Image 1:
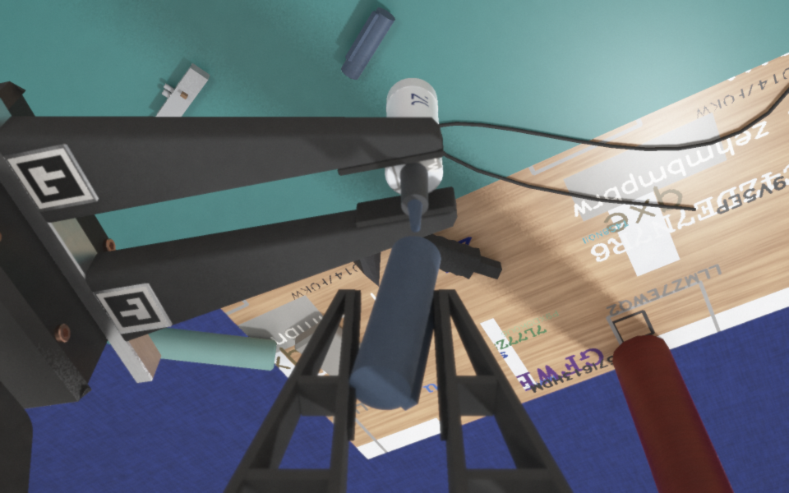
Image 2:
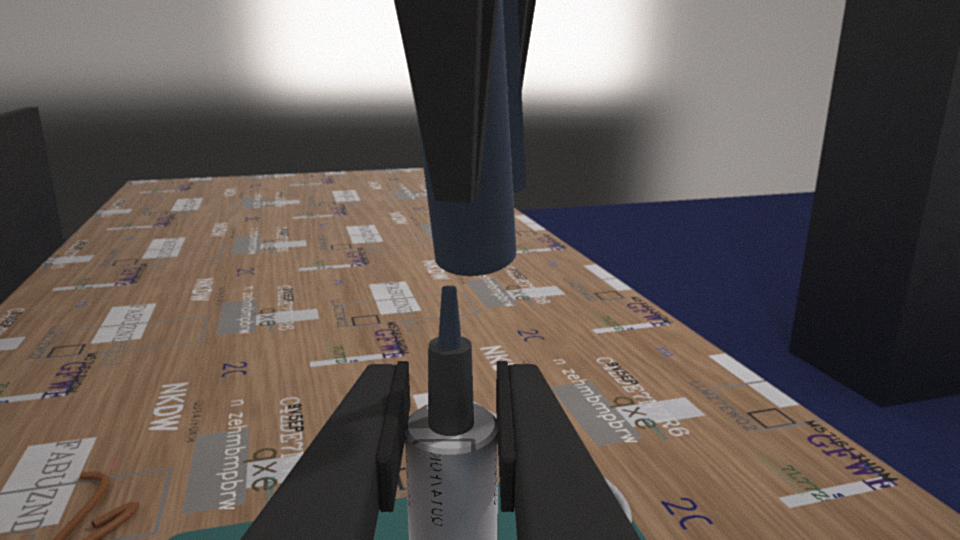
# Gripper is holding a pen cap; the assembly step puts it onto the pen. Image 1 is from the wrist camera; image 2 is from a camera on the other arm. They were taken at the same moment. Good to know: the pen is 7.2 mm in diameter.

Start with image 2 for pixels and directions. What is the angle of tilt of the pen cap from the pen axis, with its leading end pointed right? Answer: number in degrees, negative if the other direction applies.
5

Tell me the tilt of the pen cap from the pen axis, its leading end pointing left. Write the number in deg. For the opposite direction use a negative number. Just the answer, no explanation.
-5

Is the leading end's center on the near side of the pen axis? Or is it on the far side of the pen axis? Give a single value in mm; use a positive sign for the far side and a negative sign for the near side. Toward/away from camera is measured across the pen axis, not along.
-0.9

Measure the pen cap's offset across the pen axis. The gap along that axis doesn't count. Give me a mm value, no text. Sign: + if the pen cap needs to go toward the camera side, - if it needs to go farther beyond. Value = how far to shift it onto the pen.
-0.9

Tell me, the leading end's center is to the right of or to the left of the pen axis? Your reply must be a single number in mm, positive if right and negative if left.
3.9

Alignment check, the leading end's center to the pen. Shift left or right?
left

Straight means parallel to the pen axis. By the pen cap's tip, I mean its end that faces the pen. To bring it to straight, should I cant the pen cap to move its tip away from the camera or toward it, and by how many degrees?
Tip toward the camera, 9°

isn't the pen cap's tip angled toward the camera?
no
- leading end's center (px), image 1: [415, 256]
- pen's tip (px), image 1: [415, 228]
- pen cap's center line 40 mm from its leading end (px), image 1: [380, 384]
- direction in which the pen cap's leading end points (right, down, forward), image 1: [0.19, -0.58, 0.79]
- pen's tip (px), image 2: [449, 288]
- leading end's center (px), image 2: [475, 256]
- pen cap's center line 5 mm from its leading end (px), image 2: [472, 224]
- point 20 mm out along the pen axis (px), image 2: [446, 150]
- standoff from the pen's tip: 5.2 mm
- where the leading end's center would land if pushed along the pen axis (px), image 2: [475, 290]
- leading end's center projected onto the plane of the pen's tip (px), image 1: [415, 242]

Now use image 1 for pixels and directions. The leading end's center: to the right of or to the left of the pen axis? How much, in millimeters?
left, 0.1 mm

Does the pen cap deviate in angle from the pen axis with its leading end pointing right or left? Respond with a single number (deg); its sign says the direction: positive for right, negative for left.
10

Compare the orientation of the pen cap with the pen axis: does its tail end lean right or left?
left
